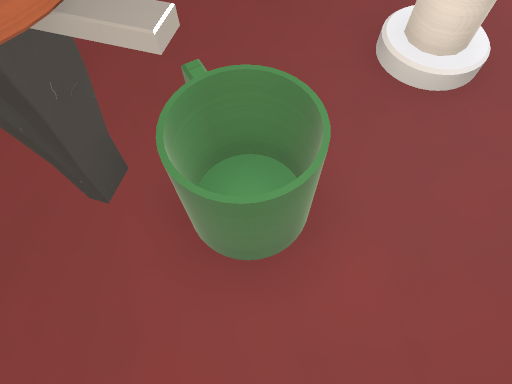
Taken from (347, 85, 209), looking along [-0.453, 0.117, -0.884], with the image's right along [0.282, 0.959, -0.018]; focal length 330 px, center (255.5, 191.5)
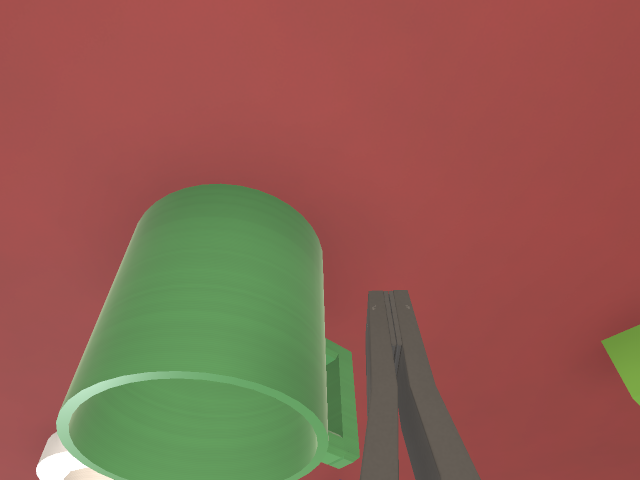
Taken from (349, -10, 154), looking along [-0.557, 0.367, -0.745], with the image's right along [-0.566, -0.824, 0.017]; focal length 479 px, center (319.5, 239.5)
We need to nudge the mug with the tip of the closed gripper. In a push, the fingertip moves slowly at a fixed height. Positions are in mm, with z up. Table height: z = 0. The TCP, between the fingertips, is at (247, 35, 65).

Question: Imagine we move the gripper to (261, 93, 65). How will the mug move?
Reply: It slides, and turns counterclockwise by about 25° (seen from above).
